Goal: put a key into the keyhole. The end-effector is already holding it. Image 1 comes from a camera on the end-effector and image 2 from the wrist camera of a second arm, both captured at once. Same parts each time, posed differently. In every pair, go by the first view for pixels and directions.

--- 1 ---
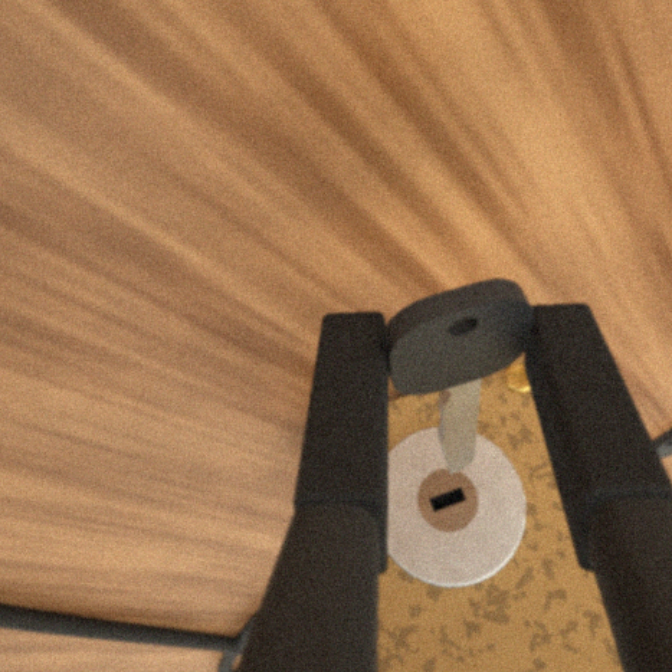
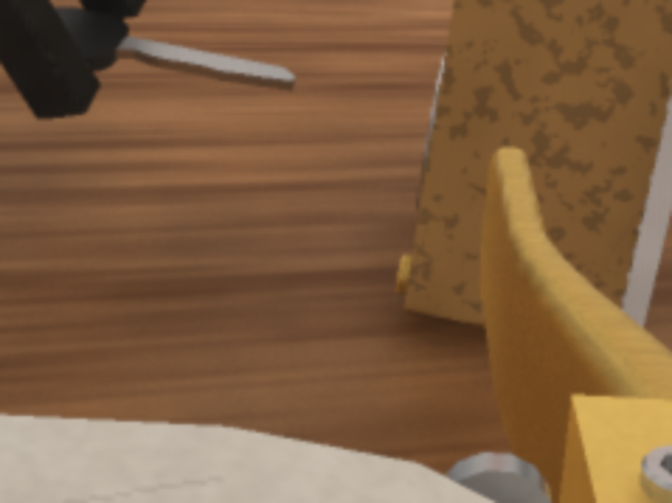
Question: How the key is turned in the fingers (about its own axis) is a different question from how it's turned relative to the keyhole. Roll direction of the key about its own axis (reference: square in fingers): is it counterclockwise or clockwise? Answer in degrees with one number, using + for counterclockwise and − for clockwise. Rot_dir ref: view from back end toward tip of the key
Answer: 16
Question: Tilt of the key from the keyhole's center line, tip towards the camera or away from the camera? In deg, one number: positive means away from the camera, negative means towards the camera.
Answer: 0
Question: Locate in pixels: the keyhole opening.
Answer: (447, 499)
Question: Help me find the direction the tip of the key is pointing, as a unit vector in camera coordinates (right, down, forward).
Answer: [0.08, 0.68, 0.73]

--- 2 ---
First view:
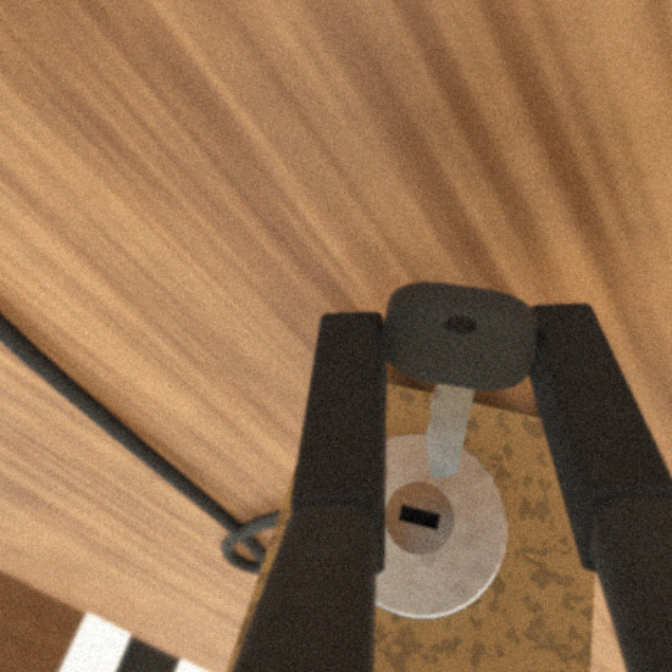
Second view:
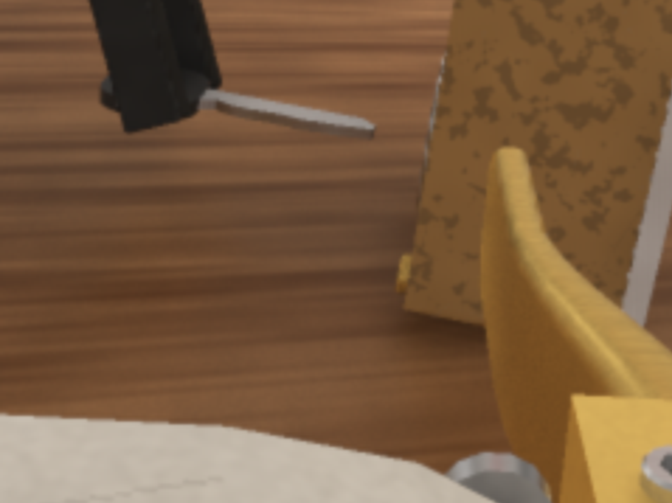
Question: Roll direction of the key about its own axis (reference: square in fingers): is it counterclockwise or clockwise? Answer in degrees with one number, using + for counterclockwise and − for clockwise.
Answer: -10
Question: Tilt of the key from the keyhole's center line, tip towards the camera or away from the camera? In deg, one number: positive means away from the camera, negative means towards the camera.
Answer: -1
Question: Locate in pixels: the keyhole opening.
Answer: (419, 517)
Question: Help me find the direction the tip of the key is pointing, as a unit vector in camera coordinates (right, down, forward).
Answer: [0.02, 0.69, 0.72]

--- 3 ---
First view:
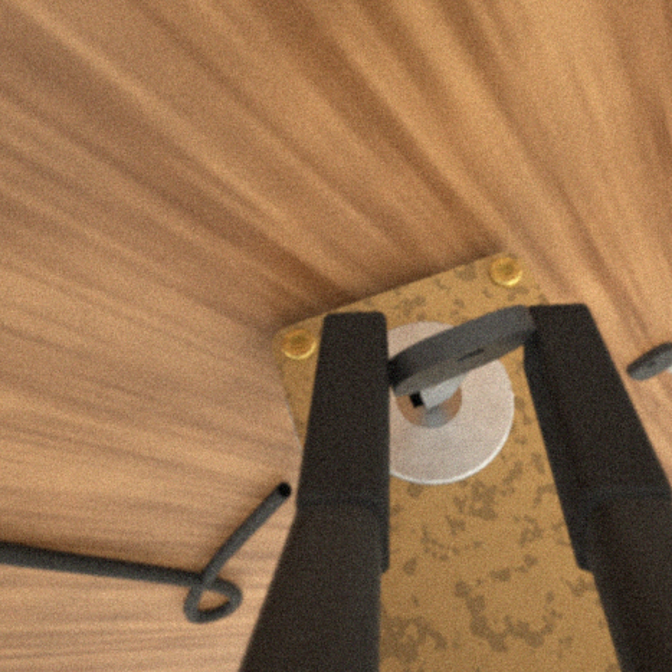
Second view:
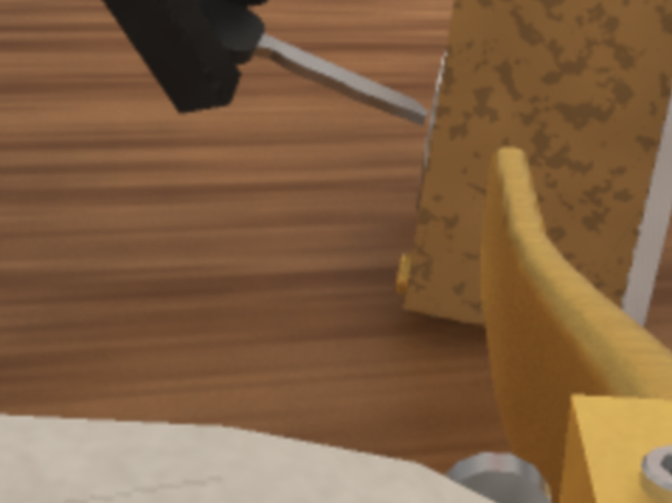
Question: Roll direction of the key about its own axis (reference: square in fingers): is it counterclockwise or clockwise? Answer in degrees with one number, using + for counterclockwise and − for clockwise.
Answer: 20
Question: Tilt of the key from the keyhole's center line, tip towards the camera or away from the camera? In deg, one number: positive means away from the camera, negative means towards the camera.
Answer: 14
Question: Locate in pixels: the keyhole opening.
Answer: (428, 395)
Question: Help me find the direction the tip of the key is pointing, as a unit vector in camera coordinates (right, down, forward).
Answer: [0.00, 0.43, 0.90]

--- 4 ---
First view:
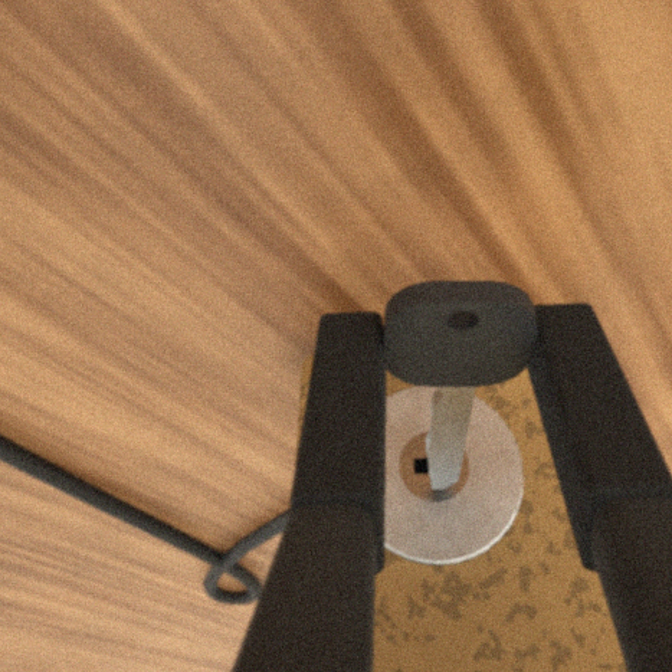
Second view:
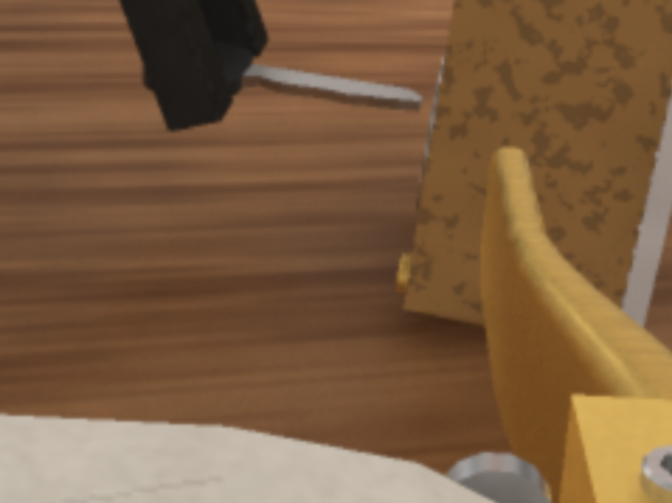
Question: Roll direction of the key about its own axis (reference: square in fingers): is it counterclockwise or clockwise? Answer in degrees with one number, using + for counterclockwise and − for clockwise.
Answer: 0
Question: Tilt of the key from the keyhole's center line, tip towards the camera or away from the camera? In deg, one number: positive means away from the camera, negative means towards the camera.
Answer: -4
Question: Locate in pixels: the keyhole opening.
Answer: (434, 465)
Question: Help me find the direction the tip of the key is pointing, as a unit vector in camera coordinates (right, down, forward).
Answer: [0.01, 0.73, 0.68]
